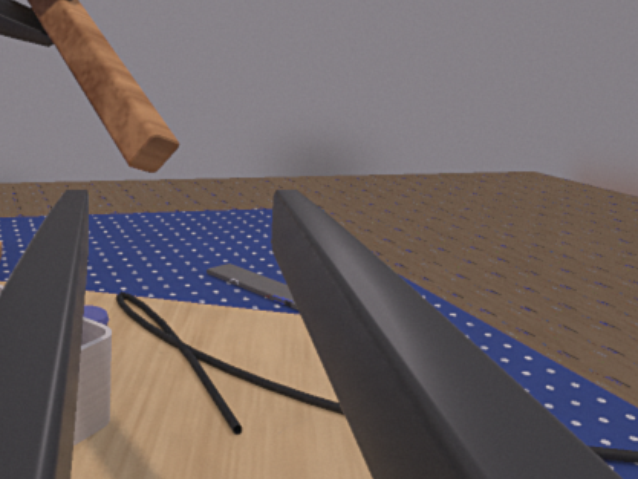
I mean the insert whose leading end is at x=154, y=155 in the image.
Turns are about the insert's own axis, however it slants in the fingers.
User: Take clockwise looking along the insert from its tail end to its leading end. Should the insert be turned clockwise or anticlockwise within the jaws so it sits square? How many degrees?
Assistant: Clockwise, 18.0 degrees
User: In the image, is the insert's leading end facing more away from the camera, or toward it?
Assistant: Toward
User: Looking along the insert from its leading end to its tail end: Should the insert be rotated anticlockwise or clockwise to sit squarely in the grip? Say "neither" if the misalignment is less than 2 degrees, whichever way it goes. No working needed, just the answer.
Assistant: Anticlockwise
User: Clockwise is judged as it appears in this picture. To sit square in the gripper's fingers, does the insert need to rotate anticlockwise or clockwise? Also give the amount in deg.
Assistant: Anticlockwise, 18.0 degrees
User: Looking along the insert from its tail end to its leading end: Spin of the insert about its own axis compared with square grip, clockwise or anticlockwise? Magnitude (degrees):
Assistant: Anticlockwise, 18.0 degrees
